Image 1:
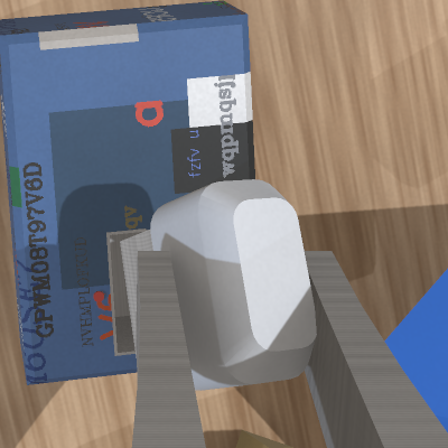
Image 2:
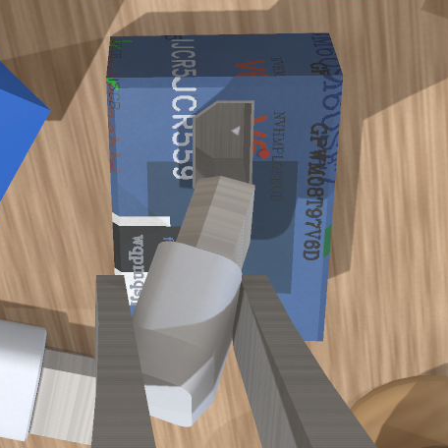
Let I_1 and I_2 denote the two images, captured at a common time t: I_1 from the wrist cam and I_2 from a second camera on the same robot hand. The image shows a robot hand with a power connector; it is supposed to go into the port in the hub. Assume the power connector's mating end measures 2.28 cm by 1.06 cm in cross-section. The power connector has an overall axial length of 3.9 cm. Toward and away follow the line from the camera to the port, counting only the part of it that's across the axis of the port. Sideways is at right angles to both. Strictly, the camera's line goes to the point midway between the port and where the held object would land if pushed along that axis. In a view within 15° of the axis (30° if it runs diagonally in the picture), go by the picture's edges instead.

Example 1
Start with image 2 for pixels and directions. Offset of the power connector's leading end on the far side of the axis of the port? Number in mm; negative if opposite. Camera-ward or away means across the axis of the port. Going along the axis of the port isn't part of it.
3.0

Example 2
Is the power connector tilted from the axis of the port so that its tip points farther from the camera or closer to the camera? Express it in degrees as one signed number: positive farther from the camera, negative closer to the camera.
-25

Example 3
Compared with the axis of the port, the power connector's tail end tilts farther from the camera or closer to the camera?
farther

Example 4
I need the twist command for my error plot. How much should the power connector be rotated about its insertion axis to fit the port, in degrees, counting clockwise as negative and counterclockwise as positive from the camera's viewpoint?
4°

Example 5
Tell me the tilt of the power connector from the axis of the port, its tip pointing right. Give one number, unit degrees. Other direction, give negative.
21

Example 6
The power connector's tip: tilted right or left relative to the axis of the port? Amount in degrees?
right, 21°

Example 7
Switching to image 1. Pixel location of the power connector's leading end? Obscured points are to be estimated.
(155, 305)

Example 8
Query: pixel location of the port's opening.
(142, 291)

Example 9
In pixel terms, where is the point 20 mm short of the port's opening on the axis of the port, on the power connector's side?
(162, 335)

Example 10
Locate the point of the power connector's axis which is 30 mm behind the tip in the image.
(242, 281)

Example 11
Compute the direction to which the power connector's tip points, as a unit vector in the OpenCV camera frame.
[-0.38, 0.33, 0.86]

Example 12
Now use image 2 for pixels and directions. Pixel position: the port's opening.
(222, 153)

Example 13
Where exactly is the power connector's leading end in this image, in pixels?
(225, 206)

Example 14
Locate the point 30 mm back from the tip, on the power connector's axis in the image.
(177, 350)

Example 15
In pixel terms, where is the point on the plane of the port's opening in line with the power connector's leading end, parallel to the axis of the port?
(221, 165)

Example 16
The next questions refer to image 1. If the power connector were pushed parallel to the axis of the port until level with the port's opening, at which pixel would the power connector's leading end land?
(142, 275)

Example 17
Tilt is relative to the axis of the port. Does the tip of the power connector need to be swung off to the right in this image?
Yes.

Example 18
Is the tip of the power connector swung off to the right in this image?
No.

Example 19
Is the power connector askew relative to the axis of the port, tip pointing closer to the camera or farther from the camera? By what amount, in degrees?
farther, 20°

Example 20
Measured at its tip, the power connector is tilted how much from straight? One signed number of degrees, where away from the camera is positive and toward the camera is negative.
+20°
